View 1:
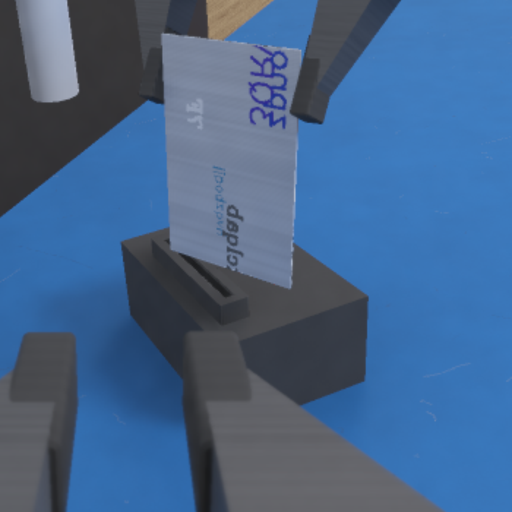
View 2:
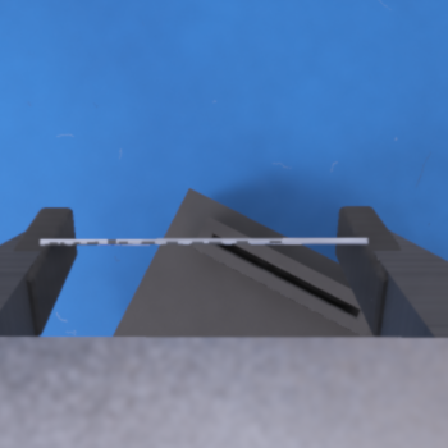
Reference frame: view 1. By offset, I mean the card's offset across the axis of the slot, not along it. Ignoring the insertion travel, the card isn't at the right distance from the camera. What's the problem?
It's too close to the camera.
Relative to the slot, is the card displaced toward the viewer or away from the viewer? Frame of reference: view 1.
Toward the viewer
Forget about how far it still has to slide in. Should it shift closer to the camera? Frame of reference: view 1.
No
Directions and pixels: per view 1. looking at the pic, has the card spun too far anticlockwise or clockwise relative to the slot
anticlockwise
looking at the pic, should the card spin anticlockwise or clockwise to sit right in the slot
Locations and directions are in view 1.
clockwise
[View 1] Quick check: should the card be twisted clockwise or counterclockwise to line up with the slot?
clockwise
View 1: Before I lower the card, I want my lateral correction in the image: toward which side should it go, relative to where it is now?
The left.
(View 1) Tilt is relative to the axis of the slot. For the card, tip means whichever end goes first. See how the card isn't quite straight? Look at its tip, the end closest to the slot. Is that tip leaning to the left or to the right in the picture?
Left
